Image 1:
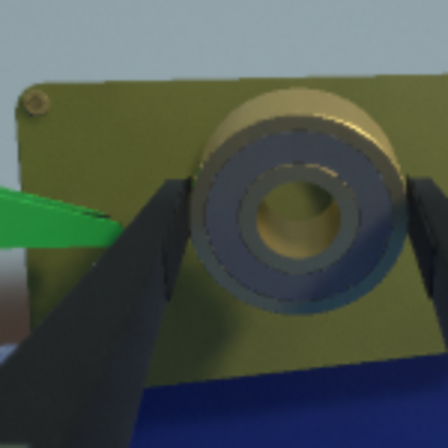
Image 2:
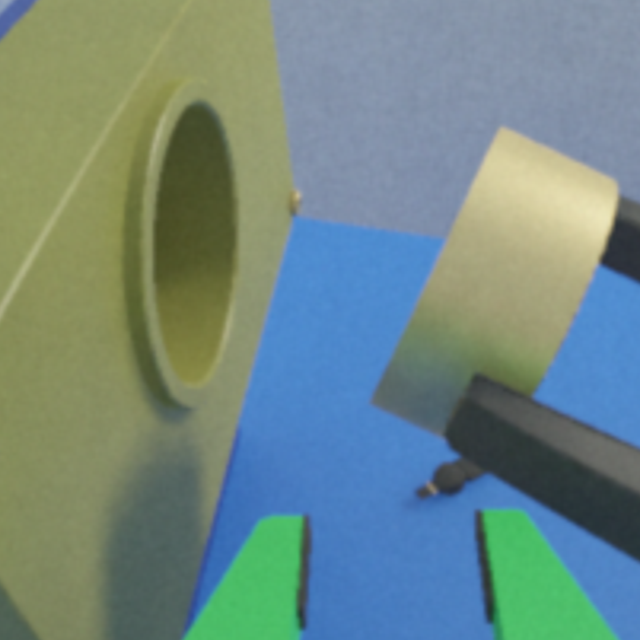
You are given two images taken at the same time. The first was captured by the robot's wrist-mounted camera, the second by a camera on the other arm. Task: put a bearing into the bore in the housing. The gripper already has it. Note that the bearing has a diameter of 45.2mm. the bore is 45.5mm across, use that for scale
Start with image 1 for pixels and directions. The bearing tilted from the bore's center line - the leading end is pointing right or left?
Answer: Right
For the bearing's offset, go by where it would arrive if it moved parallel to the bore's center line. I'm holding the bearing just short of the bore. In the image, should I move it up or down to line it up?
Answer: down
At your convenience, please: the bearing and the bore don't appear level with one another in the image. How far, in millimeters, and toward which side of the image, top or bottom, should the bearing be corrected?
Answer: Toward the bottom, 2.6 mm
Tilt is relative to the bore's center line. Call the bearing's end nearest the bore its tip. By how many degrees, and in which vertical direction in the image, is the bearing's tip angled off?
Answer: 21° up
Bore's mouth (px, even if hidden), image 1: [293, 193]
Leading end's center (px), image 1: [298, 186]
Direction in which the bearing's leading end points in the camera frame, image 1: [0.00, -0.40, 0.92]
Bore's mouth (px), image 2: [202, 244]
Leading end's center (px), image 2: [435, 265]
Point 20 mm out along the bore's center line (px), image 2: [323, 246]
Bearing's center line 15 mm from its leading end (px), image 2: [526, 308]
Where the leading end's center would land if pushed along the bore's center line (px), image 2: [187, 260]
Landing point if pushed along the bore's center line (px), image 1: [265, 184]
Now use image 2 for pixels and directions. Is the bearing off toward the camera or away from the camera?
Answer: toward the camera
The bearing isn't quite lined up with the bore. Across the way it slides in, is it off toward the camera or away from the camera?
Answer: toward
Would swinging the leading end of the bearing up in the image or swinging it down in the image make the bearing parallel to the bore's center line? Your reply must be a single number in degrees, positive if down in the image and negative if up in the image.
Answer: +25
